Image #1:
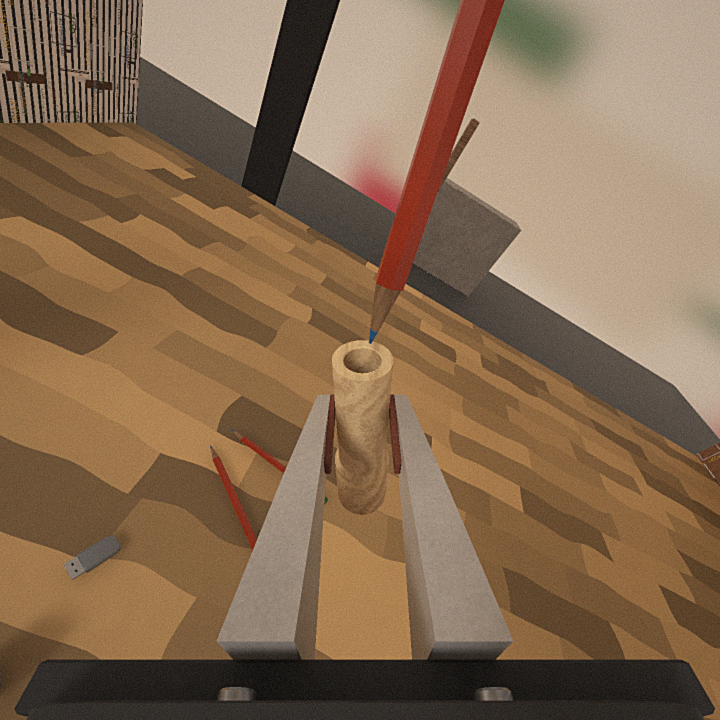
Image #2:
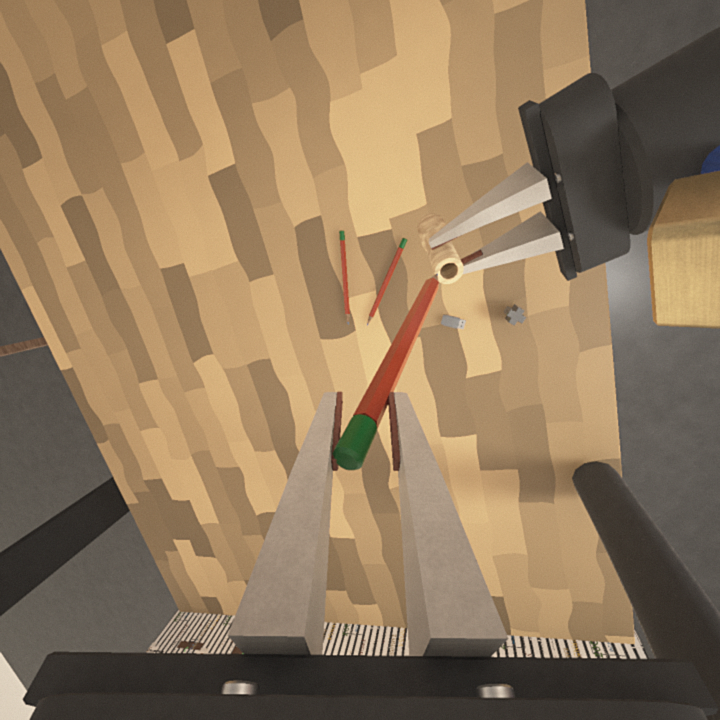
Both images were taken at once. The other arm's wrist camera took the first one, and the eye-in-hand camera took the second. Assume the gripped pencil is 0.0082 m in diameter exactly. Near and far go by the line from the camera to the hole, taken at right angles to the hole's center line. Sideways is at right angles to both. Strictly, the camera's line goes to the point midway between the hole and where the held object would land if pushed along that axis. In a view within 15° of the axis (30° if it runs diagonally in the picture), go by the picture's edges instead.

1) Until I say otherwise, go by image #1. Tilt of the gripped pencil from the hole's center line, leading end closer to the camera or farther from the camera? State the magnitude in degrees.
Closer, 13°
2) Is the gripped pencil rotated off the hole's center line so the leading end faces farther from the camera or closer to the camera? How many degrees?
Closer, 13°
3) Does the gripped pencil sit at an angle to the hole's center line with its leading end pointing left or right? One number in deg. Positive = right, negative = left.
-15
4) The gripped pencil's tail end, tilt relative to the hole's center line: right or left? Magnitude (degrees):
Right, 15°
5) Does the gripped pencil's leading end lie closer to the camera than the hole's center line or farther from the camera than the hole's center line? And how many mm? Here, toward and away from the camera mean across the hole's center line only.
Farther, 6.6 mm
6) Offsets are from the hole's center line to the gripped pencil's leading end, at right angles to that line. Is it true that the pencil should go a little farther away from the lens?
No
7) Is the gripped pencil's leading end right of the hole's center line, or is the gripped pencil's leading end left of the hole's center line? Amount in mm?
Right, 2.0 mm
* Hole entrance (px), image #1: (362, 359)
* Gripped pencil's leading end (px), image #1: (370, 343)
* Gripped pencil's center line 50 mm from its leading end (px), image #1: (436, 140)
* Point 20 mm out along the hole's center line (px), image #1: (362, 293)
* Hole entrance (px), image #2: (449, 271)
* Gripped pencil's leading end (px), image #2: (437, 274)
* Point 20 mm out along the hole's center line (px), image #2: (456, 288)
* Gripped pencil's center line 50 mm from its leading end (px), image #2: (420, 309)
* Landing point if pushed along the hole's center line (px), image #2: (437, 273)
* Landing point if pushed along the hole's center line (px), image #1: (370, 344)
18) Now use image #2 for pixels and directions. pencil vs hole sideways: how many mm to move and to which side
6.7 mm, right
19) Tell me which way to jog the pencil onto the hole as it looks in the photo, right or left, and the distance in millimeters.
Right, 6.7 millimeters
